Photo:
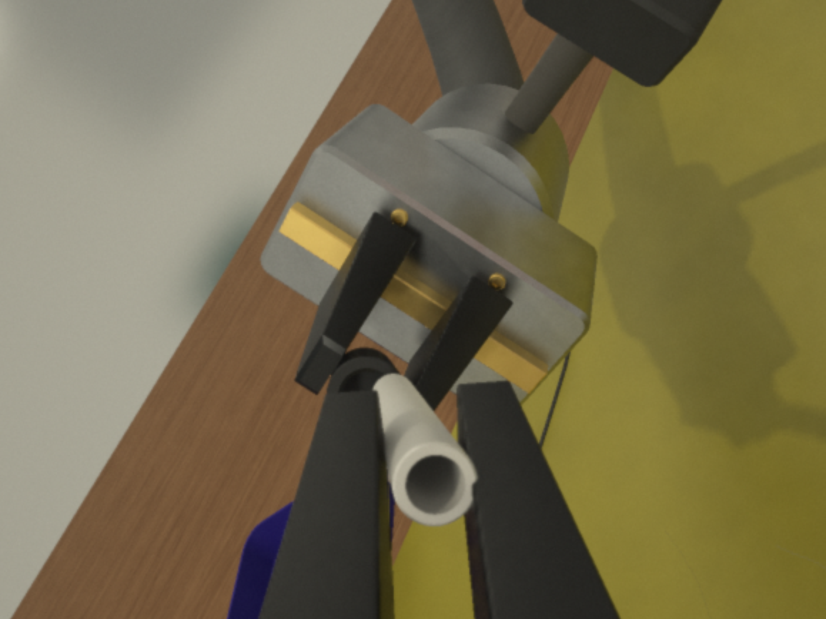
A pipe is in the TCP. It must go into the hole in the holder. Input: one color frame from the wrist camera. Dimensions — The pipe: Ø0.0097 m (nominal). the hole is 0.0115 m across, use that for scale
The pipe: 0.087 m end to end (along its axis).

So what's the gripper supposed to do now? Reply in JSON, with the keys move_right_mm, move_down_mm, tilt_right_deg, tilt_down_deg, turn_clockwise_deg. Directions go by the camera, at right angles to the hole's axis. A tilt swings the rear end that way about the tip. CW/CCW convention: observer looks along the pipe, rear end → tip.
{"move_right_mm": -6.0, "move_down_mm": 0.6, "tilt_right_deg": 0, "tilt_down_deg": 0, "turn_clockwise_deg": 0}
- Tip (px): (393, 394)
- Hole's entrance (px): (366, 397)
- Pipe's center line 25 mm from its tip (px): (400, 409)
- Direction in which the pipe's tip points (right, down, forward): [-0.07, -0.05, 1.00]
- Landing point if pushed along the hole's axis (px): (393, 394)
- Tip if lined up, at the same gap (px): (367, 397)
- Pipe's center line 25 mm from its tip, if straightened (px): (400, 409)
